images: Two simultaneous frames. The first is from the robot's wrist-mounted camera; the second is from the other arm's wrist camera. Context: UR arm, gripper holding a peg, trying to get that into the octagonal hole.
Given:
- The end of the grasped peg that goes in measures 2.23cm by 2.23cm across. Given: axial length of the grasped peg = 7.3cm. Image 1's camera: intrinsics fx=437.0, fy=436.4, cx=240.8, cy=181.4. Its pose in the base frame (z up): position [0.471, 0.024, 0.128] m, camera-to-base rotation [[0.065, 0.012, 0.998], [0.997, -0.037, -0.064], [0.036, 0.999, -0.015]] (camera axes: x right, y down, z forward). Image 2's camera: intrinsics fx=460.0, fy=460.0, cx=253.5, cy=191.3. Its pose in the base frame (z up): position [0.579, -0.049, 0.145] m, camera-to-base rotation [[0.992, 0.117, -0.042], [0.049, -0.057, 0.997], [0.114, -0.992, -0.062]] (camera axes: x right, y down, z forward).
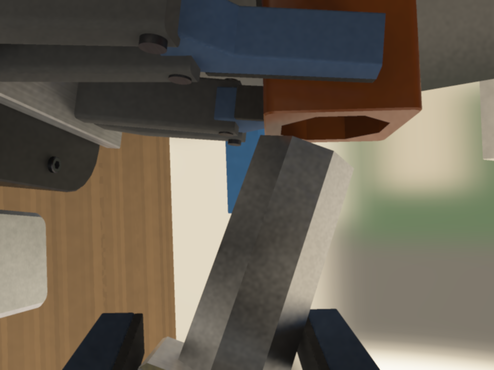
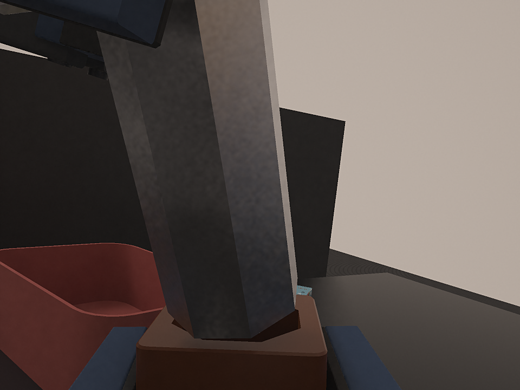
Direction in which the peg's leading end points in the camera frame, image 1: [0.34, -0.92, 0.21]
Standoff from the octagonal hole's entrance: 6.5 mm
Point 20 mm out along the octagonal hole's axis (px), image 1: x=335, y=214
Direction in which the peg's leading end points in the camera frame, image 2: [0.13, 0.91, 0.40]

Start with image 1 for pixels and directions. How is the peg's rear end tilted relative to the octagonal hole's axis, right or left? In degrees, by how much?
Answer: Left, 19°

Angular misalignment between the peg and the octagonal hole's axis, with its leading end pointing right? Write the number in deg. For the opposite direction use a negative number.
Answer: +19
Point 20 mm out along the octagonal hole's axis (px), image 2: x=239, y=215

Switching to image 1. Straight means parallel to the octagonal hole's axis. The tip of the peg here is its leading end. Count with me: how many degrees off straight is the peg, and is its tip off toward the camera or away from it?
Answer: 10 degrees, away from the camera.

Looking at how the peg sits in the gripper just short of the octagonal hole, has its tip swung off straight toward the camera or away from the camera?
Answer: Its tip has swung 10° away from the camera.
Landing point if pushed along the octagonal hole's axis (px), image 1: x=302, y=129
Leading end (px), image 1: x=303, y=156
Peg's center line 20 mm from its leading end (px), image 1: x=275, y=237
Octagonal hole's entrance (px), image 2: x=238, y=316

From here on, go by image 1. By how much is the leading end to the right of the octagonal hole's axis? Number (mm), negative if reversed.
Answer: -7.0
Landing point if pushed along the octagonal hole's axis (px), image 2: x=233, y=329
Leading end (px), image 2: x=234, y=294
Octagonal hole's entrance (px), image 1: x=332, y=129
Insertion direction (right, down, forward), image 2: [-0.02, 1.00, 0.08]
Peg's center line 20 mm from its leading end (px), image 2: x=216, y=194
